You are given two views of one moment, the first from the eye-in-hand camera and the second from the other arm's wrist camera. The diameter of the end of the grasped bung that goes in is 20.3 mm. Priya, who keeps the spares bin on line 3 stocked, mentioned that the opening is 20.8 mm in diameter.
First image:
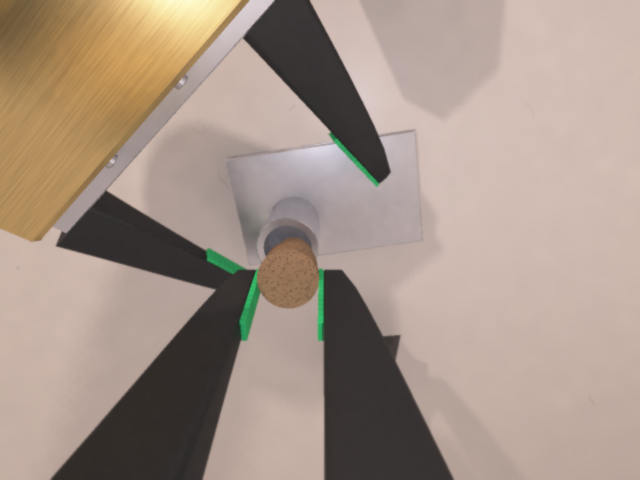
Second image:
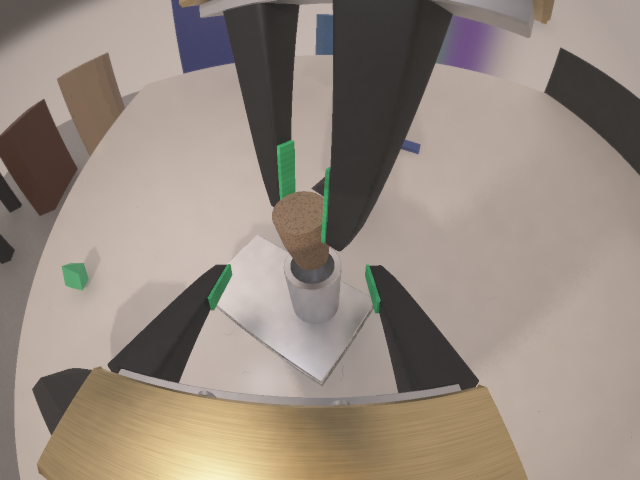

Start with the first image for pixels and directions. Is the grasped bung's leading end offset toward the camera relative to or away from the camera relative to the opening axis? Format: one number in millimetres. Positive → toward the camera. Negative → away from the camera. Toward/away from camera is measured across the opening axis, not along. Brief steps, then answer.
The first image: tip at (293, 255), opening at (287, 248)
The second image: tip at (311, 255), opening at (312, 264)
Let g be the gap along the axis, d the offset away from the first image's camera, and s the offset to the right in the first image
s ≈ 3.2 mm
In the first image it looks 2.5 mm out along the axis: 0.37 g + 0.93 d - 0.03 s = 2.5
In the second image it looks 4.5 mm out along the axis: 0.58 g + 0.41 d + 0.71 s = 4.5
Solving: g = 2.6 mm, d = 1.8 mm
So: -1.8
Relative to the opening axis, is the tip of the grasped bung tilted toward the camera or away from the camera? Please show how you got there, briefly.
If it were straight, the grasped bung would be seen about 23° from end-on
It's seen about 16° from end-on
Its back end leans 23 - 16 = 7° toward the camera, so its tip points away from the camera
So: Away
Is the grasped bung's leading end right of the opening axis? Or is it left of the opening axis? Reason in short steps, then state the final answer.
Tip at (293, 255), opening at (287, 248)
Gap along the axis ≈ 2.6 mm
Pushed straight in, it lands at (294, 253)
Its miss has a component of 7.5 px right
Scale that way ≈ 2.31 px/mm
Offset = 7.5 / 2.31 = 3.2 mm
So: Right
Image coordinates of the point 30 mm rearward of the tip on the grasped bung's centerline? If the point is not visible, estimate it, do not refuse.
(288, 278)
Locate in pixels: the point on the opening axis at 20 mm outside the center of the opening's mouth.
(283, 267)
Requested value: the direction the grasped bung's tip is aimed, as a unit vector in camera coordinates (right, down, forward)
[-0.01, -0.20, 0.98]
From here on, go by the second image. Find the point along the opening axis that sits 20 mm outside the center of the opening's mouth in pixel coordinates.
(310, 236)
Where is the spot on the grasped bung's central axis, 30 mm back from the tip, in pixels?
(300, 212)
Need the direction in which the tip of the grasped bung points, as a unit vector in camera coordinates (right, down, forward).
[0.12, 0.58, 0.81]
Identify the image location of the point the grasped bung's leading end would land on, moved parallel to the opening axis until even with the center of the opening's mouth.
(311, 258)
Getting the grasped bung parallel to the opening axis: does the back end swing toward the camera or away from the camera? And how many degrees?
Away, 5°
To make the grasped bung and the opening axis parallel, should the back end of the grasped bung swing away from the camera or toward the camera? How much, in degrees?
Away, 5°
